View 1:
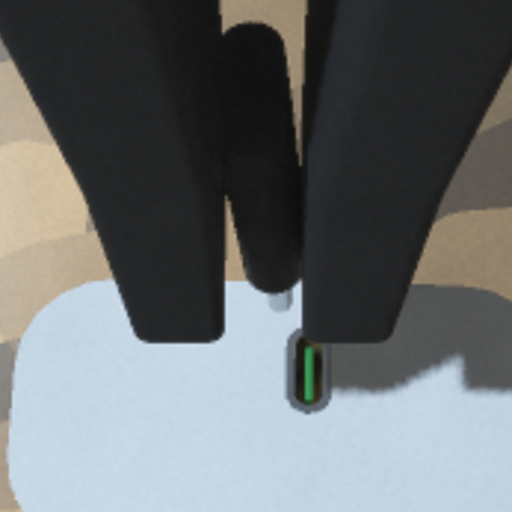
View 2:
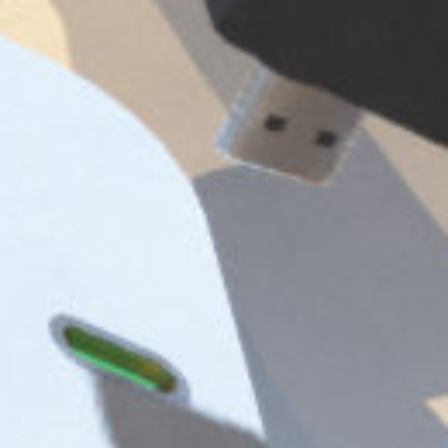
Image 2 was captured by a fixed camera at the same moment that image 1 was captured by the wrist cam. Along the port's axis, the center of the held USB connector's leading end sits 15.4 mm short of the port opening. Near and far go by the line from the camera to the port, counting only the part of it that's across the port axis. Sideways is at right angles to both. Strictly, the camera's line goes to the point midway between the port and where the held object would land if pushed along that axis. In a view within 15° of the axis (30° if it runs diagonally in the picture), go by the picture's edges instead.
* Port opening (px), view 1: (308, 369)
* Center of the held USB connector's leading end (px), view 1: (280, 274)
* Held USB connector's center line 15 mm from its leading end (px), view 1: (267, 194)
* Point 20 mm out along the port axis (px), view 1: (316, 260)
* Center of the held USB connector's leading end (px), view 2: (271, 164)
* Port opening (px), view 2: (120, 360)
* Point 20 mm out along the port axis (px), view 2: (306, 133)
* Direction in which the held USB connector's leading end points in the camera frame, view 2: [-0.40, 0.76, 0.51]
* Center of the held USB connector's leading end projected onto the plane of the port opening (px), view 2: (132, 335)
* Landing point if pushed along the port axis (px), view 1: (278, 356)
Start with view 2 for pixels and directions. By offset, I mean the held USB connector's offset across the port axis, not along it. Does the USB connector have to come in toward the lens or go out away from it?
in
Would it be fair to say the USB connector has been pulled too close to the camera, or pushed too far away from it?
pushed
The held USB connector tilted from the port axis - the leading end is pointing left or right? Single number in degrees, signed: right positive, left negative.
+9.6
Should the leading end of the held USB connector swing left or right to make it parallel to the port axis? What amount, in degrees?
Left, 9.6 deg
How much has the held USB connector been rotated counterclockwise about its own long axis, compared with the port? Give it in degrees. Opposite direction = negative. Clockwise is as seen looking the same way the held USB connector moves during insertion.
+1.3
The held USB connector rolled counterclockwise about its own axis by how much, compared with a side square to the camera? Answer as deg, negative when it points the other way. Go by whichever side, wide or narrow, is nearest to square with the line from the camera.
+28.2
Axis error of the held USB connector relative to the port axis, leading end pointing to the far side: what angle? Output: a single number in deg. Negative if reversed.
-0.1
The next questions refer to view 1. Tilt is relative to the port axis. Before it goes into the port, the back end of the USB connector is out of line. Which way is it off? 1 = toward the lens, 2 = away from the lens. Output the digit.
1
